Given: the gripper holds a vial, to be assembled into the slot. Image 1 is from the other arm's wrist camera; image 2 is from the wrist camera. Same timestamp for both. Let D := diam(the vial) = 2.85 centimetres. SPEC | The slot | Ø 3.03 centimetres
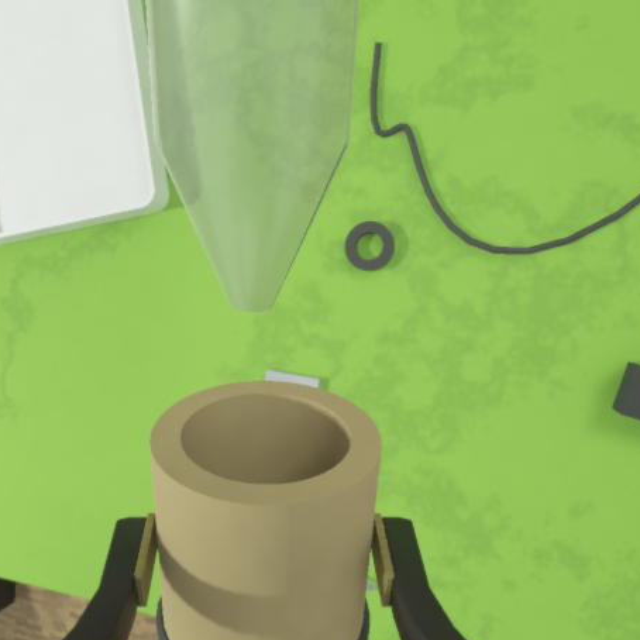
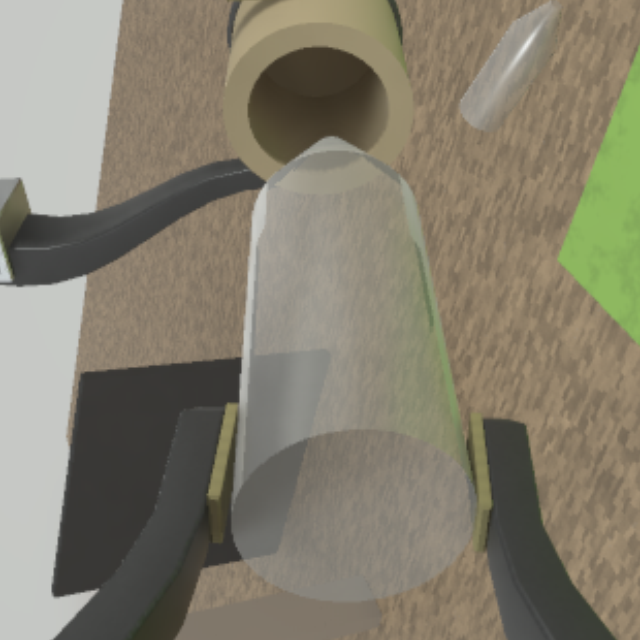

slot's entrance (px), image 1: (265, 433)
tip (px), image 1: (251, 304)
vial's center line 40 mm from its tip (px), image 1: (252, 31)
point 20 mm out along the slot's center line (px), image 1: (267, 330)
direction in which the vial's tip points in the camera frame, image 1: [-0.01, 0.88, 0.47]
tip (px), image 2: (331, 153)
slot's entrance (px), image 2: (319, 112)
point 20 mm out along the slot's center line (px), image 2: (321, 157)
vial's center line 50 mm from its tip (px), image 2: (341, 310)
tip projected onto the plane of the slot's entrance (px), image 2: (327, 100)
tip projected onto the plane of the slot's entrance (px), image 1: (251, 427)
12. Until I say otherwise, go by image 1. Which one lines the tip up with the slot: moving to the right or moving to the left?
right
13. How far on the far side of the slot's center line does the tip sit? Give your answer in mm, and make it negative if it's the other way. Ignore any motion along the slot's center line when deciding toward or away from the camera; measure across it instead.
2.2
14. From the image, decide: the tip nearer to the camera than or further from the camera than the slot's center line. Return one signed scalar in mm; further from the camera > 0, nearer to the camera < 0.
2.2
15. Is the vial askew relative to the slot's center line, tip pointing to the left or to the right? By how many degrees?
0°
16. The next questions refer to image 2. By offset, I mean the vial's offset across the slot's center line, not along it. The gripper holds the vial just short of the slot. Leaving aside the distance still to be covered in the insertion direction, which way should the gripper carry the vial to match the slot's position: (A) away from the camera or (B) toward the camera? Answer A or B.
A
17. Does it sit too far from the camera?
No.
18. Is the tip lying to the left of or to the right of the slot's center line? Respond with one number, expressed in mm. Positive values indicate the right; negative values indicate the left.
2.0
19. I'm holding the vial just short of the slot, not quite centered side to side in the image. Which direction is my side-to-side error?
Rightward.
